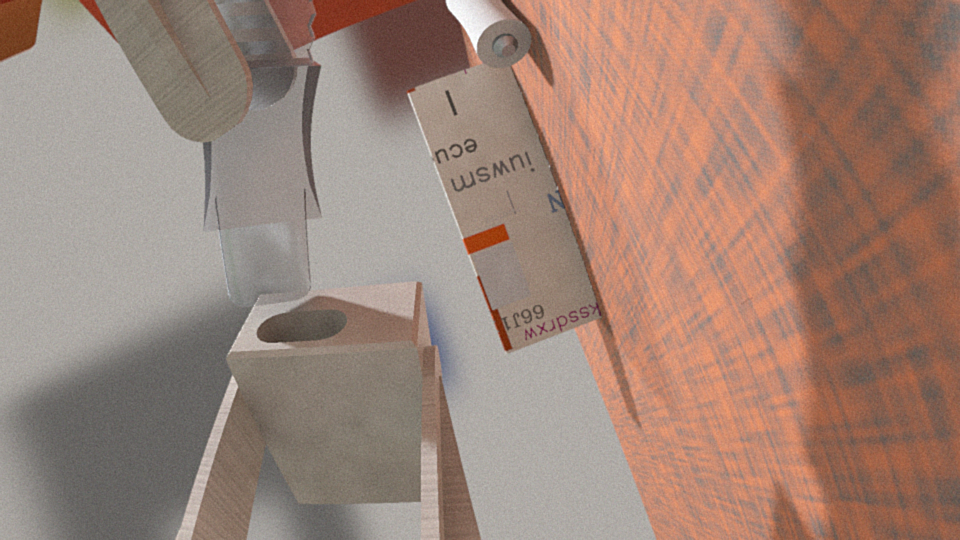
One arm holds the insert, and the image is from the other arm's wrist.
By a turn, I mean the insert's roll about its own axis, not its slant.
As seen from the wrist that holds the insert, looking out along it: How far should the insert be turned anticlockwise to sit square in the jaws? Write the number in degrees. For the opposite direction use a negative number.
-22

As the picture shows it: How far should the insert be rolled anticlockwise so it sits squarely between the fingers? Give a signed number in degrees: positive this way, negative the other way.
-22

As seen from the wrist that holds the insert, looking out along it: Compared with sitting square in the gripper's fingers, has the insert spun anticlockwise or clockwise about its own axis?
anticlockwise

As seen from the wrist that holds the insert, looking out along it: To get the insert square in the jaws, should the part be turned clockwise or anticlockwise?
clockwise
